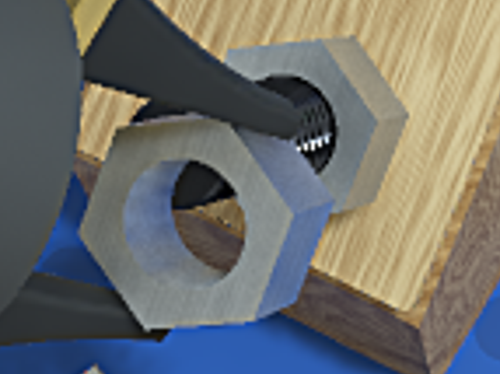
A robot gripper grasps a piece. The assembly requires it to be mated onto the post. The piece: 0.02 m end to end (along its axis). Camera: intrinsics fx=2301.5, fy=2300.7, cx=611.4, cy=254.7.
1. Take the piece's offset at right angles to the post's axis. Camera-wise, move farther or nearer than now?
Farther
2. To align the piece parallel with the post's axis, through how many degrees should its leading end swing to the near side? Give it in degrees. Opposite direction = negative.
0
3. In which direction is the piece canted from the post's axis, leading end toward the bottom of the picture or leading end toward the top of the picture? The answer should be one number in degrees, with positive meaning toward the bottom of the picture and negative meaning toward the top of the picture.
-2
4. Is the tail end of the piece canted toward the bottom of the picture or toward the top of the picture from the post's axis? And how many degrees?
2° down
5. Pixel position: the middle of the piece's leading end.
[230, 209]
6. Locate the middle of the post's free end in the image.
[174, 152]
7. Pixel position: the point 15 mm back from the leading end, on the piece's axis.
[196, 220]
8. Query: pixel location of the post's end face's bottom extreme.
[186, 205]
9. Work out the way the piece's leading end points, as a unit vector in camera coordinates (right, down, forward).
[0.26, -0.16, 0.95]
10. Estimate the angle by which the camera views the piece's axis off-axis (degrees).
26
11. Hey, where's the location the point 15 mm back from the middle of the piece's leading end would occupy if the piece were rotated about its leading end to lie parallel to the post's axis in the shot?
[196, 218]
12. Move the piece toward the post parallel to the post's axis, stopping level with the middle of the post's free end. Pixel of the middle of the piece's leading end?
[248, 204]
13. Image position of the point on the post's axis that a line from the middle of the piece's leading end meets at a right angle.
[154, 155]
